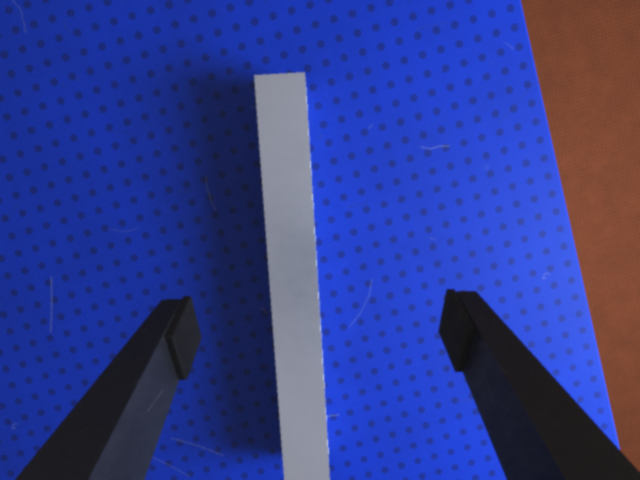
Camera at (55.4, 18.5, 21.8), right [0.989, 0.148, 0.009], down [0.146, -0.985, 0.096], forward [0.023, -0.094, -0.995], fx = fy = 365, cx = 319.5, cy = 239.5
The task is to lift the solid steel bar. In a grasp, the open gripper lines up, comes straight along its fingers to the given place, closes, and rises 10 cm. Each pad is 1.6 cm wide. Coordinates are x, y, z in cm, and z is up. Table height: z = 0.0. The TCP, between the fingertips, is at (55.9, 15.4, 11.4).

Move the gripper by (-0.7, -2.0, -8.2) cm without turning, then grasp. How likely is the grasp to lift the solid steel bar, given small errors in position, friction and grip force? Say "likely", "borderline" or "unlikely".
unlikely

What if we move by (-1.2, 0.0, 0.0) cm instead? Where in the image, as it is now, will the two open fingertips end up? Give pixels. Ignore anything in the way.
(157, 311) and (402, 304)

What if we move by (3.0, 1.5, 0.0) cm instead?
(306, 280) and (551, 273)

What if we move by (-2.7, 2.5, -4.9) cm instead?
(177, 212) and (348, 208)

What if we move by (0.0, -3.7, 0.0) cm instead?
(182, 435) and (419, 428)

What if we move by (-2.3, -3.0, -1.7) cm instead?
(135, 378) and (343, 372)

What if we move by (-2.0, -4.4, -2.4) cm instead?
(151, 403) and (345, 397)

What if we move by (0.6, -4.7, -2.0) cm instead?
(216, 429) and (414, 423)
